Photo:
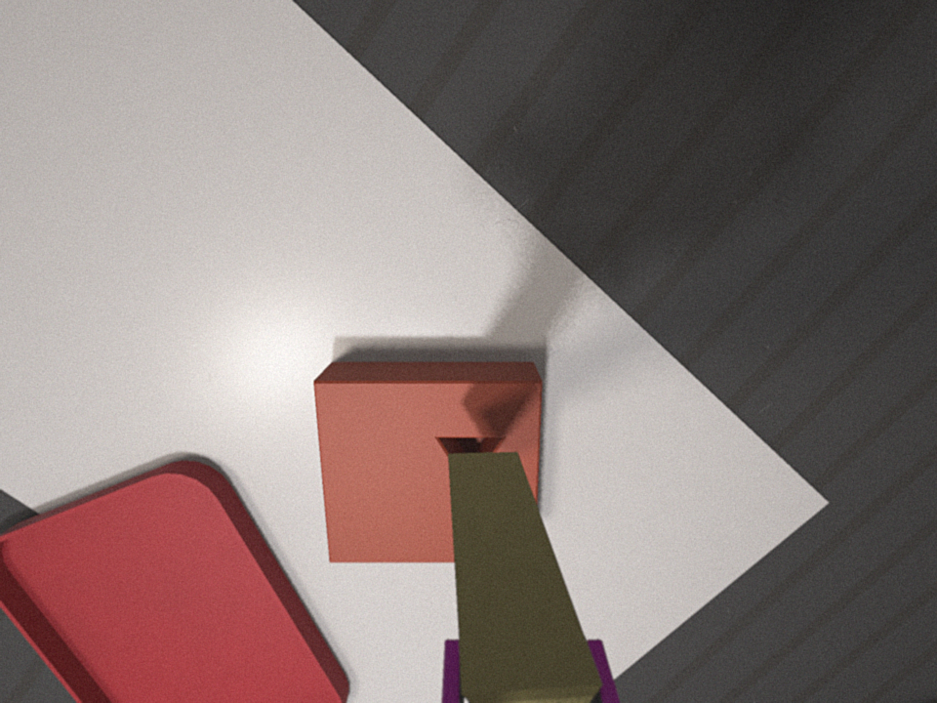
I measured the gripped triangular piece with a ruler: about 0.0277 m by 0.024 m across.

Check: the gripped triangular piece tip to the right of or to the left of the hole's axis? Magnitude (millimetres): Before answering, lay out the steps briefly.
Tip at [482, 469], hole at [470, 455]
Gap along the axis ≈ 24.1 mm
Pushed straight in, it lands at [480, 442]
Its miss has a component of 11.0 px to the right
Scale that way ≈ 2.22 px/mm
Offset = 11.0 / 2.22 = 5.0 mm
Answer: Right, 5.0 mm
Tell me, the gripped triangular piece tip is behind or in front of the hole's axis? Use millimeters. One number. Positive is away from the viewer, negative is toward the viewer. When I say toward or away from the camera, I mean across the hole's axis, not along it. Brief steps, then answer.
Tip at [482, 469], hole at [470, 455]
Gap along the axis ≈ 24.1 mm
Pushed straight in, it lands at [480, 442]
Its miss has a component of 12.2 px toward the viewer
Scale that way ≈ 2.03 px/mm
Offset = 12.2 / 2.03 = 6.0 mm
Answer: -6.0
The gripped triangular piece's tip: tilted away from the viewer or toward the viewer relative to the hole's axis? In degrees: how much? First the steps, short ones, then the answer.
If it were straight, the gripped triangular piece would be seen about 29° from end-on
It's seen about 29° from end-on
Its tail end leans 29 - 29 = 0°
Answer: 0°
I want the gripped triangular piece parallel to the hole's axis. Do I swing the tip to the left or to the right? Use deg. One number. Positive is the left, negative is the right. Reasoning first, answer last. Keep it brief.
Tip at [482, 469]
50 mm back along its center line: [498, 551]
If it were straight, that would be at [487, 552]
The difference has a component of 11.4 px to the right
At about 3.33 px/mm, that's 11.4 / 3.33 = 3.4 mm
Its tail end leans asin(3.4 / 50) = 4° that way, so its tip points to the left
Answer: -4
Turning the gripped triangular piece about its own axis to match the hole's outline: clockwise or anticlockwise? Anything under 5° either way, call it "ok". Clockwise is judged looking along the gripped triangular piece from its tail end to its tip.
ok
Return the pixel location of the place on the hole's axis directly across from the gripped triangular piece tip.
[470, 483]
